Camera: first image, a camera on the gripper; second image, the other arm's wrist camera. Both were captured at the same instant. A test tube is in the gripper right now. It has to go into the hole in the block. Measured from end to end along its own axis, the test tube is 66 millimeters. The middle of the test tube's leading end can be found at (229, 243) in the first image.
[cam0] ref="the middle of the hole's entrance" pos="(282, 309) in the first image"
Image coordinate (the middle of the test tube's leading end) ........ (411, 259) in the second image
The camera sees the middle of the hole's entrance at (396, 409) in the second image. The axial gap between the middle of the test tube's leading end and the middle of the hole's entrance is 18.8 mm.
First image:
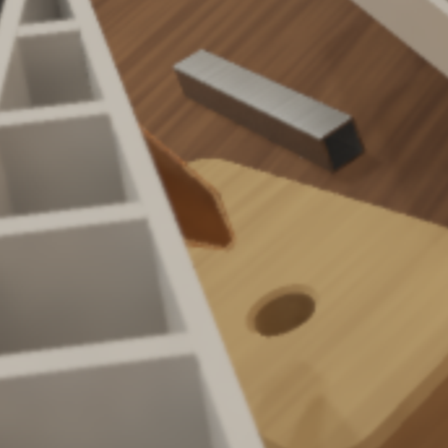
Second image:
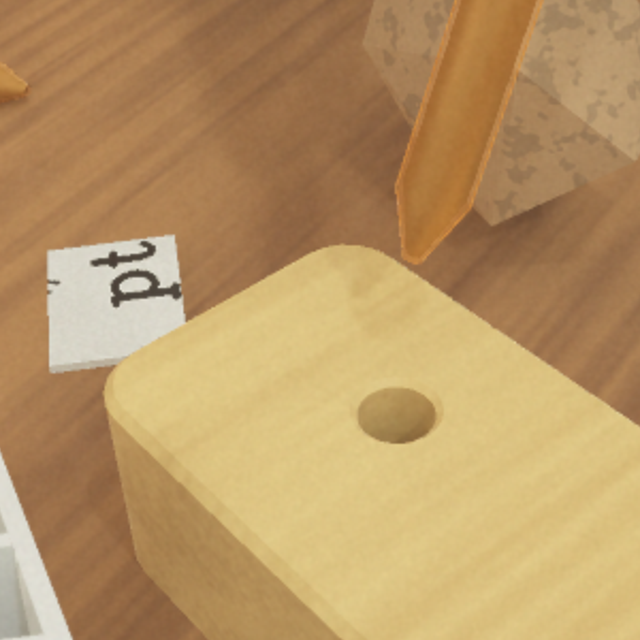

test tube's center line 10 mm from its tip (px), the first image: (188, 210)
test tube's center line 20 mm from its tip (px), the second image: (463, 106)
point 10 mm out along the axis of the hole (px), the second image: (396, 353)
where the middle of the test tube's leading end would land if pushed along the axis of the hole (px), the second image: (410, 369)
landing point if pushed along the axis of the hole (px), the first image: (270, 343)

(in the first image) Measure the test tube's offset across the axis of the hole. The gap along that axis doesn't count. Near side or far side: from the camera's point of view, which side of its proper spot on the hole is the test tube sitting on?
Near side

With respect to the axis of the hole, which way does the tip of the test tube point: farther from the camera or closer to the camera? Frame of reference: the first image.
farther

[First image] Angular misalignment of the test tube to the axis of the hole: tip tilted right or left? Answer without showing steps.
right

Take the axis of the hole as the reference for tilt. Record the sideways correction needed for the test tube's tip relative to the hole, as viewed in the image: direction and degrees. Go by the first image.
Left, 21°
